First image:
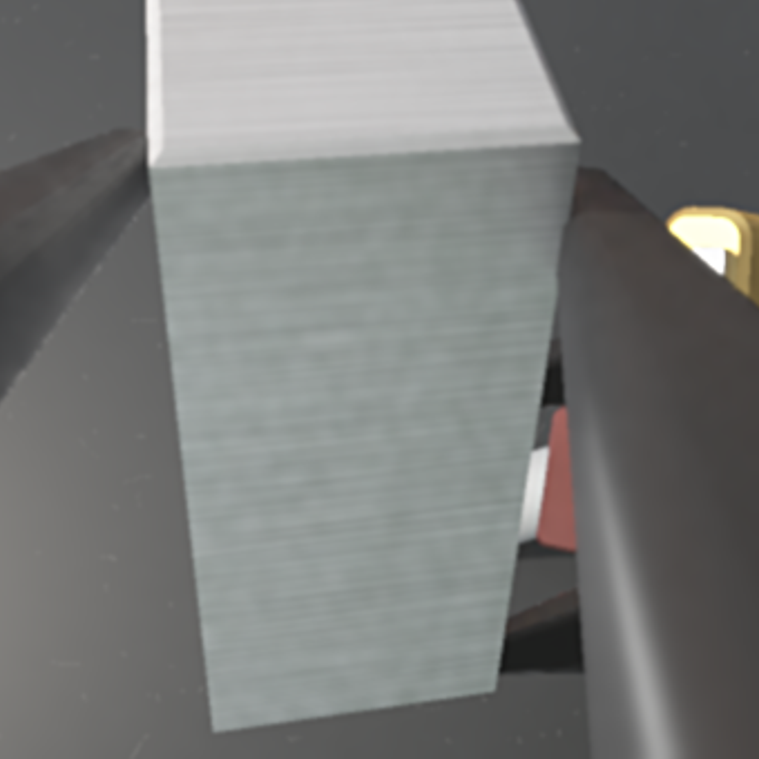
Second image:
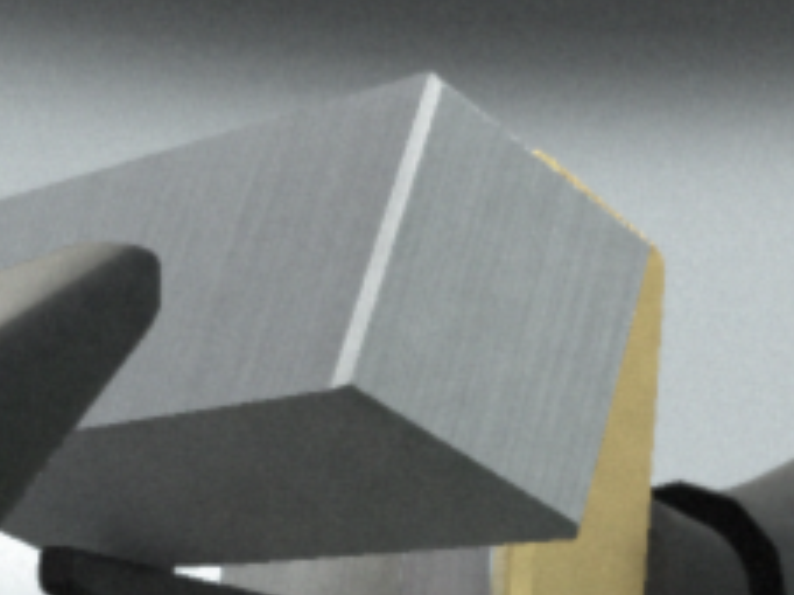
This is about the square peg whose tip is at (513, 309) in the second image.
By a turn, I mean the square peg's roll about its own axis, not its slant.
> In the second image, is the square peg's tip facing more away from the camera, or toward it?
toward
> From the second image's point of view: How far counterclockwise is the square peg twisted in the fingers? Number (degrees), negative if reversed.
-14
